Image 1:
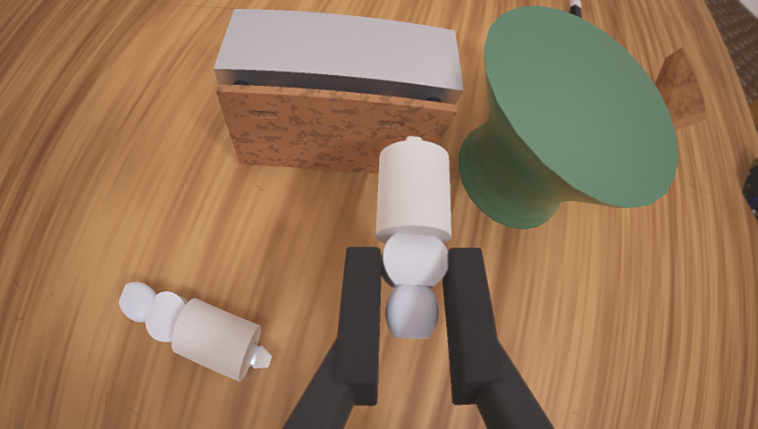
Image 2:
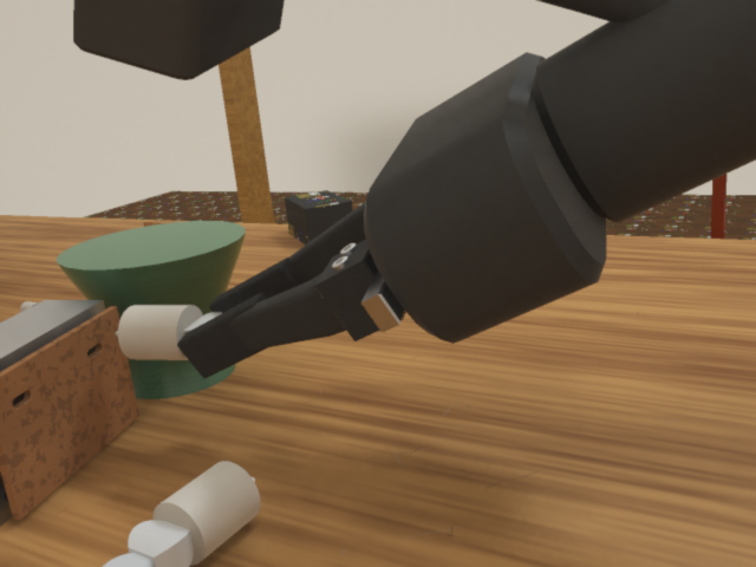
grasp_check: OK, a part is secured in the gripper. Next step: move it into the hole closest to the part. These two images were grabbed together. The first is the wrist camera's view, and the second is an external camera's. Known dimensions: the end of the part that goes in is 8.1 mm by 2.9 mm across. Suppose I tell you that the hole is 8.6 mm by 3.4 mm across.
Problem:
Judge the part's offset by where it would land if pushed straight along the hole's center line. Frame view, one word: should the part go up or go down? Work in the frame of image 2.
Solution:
down
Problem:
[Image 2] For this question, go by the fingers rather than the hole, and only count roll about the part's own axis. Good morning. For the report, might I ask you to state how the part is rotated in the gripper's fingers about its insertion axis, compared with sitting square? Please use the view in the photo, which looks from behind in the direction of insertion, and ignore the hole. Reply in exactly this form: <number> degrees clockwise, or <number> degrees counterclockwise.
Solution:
8.2 degrees clockwise
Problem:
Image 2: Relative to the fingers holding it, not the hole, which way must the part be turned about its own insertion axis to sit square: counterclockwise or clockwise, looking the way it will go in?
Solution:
Counterclockwise
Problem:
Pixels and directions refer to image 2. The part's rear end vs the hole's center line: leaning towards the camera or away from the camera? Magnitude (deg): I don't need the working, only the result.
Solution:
towards, 2.1°
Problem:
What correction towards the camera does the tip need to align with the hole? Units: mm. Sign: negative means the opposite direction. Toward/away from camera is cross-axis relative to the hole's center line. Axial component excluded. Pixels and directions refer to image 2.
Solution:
4
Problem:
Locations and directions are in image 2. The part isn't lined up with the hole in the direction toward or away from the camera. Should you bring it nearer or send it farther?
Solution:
Nearer
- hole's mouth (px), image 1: (390, 124)
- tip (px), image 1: (414, 137)
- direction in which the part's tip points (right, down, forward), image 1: [0.04, -0.93, 0.38]
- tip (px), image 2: (118, 332)
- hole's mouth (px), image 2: (95, 351)
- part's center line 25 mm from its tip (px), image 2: (177, 332)
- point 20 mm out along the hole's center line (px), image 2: (143, 351)
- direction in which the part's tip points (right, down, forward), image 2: [-0.95, 0.02, 0.32]
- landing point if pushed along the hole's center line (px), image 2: (102, 332)
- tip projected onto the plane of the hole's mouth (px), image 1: (413, 117)
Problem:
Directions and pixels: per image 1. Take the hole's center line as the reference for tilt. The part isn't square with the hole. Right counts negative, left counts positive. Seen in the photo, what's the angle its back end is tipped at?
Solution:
1.7°
